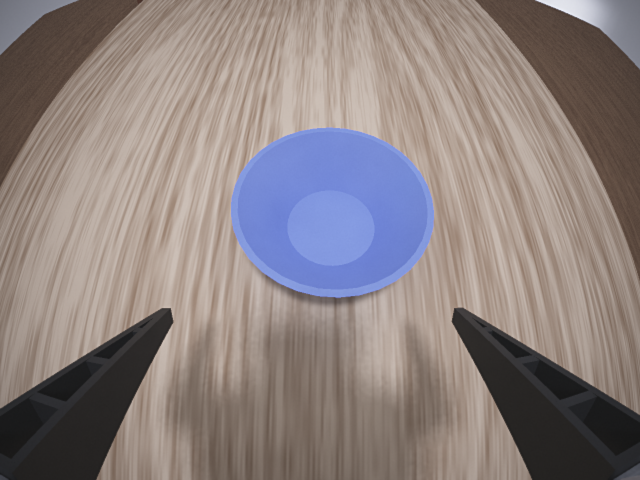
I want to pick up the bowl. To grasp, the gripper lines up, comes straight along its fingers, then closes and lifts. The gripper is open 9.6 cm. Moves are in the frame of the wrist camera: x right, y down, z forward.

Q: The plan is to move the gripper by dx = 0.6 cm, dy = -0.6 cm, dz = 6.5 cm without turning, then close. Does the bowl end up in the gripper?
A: No.
